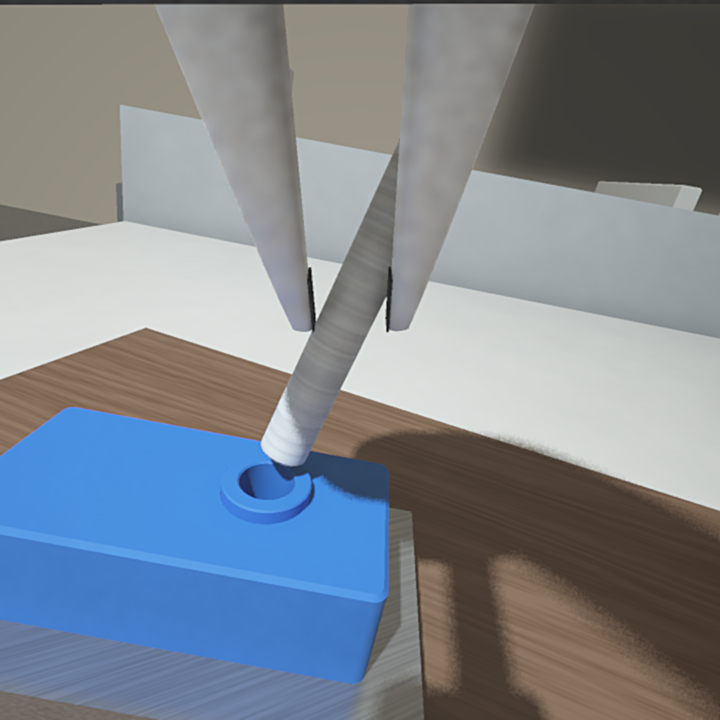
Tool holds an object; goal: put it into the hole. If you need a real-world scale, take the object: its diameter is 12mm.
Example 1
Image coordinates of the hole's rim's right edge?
(295, 481)
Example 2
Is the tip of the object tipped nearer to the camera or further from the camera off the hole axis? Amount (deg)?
5° nearer
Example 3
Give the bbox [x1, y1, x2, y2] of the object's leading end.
[263, 441, 300, 466]
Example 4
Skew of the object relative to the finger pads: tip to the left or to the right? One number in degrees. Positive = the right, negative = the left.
-26
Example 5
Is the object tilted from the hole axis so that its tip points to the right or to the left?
Left
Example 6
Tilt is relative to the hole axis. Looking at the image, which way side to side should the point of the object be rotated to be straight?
Right
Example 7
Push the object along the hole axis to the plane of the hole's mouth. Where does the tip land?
(280, 468)
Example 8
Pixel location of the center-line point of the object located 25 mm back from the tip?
(323, 367)
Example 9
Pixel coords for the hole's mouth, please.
(267, 479)
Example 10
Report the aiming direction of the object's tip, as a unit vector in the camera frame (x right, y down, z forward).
[-0.43, 0.87, 0.26]
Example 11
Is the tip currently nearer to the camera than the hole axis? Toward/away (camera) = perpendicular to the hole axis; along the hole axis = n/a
No
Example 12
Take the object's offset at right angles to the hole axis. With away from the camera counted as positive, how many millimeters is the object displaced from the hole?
5 mm
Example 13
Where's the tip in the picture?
(282, 453)
